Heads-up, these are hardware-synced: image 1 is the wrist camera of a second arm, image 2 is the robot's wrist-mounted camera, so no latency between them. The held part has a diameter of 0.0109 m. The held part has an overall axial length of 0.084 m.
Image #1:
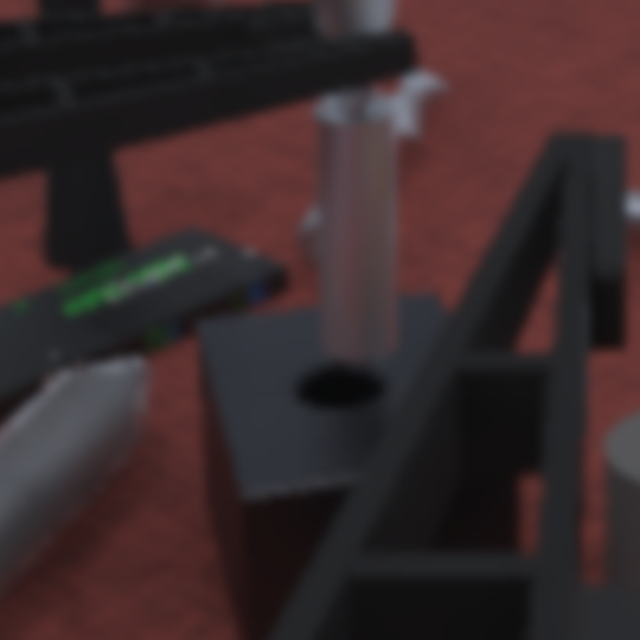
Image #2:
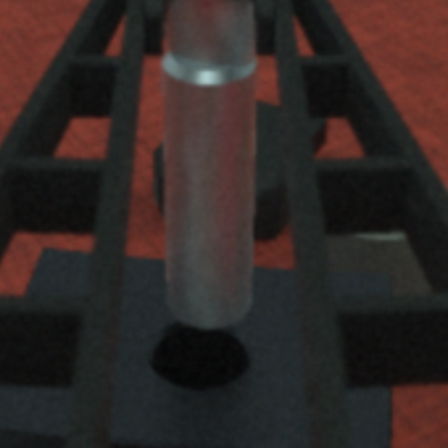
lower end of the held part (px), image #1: (359, 349)
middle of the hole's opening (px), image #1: (340, 385)
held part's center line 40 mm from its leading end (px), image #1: (354, 85)
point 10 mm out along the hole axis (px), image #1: (337, 322)
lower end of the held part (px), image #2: (209, 307)
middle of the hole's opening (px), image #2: (200, 353)
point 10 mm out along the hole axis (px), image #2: (199, 295)
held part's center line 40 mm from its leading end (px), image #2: (209, 36)
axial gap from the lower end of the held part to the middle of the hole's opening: 5.7 mm
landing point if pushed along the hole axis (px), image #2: (209, 339)
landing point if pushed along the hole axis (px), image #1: (360, 385)
